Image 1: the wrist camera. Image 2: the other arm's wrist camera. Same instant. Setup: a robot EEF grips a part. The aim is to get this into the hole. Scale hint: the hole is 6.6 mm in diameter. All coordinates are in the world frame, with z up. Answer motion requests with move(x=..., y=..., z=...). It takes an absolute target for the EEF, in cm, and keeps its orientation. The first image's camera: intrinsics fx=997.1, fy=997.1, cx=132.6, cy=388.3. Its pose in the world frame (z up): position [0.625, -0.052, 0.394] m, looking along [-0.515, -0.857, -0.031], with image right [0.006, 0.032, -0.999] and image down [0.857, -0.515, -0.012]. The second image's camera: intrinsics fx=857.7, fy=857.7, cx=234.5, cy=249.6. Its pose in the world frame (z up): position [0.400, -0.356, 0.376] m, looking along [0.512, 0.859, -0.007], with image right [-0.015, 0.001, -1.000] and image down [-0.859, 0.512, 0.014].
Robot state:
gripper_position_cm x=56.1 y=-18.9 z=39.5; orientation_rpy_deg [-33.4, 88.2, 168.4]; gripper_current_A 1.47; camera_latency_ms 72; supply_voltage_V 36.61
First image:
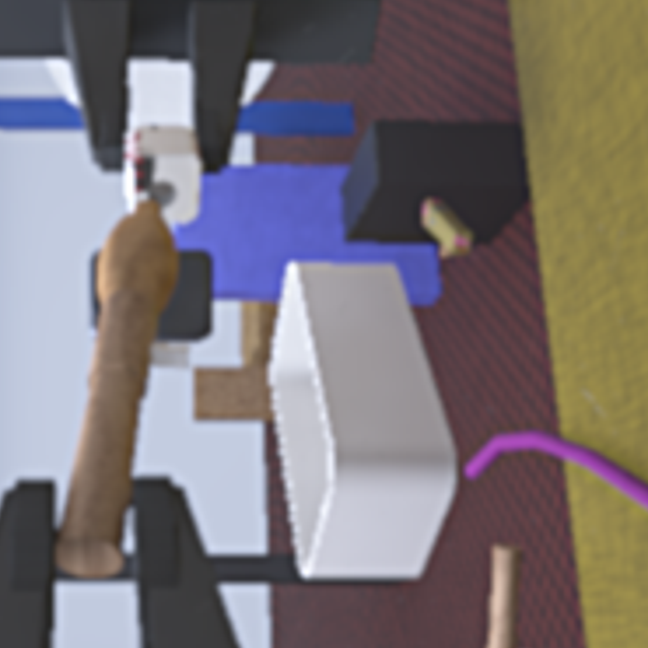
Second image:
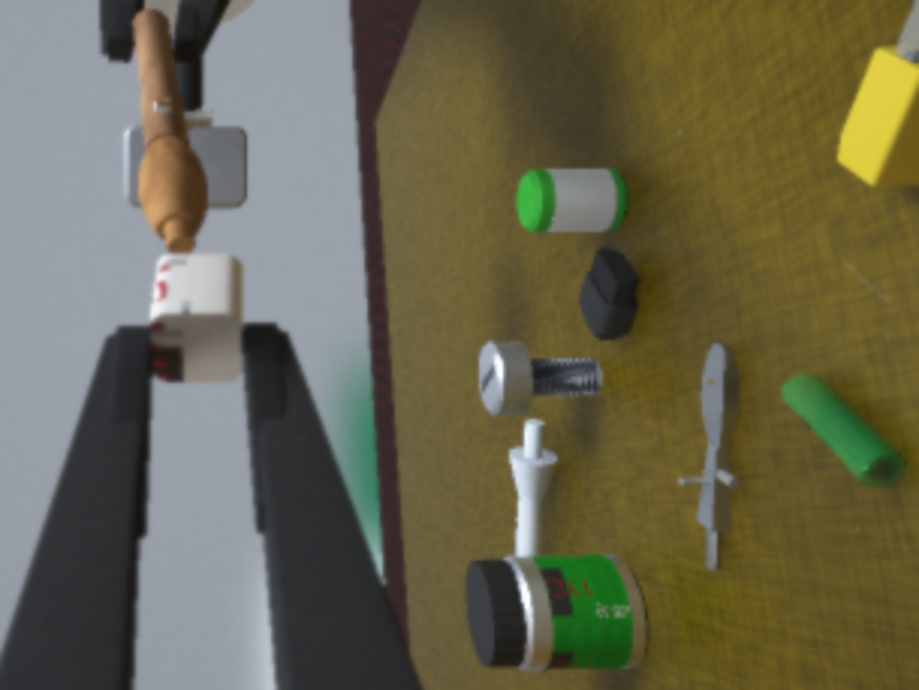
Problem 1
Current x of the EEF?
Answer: 56.1

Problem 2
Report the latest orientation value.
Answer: [-33.4, 88.2, 168.4]

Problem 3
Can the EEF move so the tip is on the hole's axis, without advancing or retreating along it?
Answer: move(x=56.3, y=-19.4, z=39.1)
